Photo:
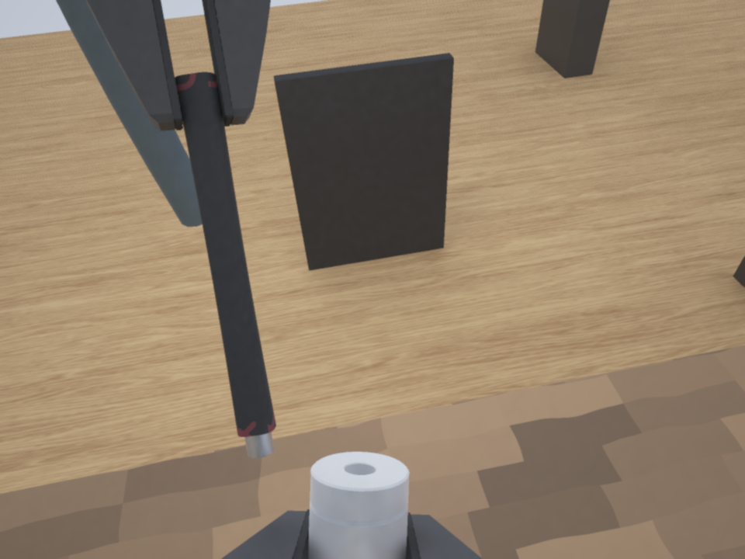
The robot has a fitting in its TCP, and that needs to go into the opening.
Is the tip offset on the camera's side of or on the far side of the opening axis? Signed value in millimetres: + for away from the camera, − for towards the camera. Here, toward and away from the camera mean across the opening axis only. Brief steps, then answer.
Tip at [261, 452], opening at [360, 468]
Gap along the axis ≈ 0.7 mm
Pushed straight in, it lands at [261, 455]
Its miss has a component of 13.3 px away from the camera
Scale that way ≈ 1.76 px/mm
Offset = 13.3 / 1.76 = 7.6 mm
Answer: +7.6
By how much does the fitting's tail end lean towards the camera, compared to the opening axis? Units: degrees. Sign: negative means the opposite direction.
+4
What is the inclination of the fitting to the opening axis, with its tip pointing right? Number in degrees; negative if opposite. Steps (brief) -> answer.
Tip at [261, 452]
50 mm back along its center line: [220, 221]
If it were straight, that would be at [268, 220]
The difference has a component of 45.0 px left
At about 4.88 px/mm, that's 45.0 / 4.88 = 9.2 mm
Its tail end leans asin(9.2 / 50) = 11° that way, so its tip points right
Answer: +11
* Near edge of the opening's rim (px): [361, 474]
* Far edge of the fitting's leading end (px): [262, 447]
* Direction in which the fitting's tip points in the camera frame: [0.14, 0.98, 0.11]
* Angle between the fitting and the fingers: 0°
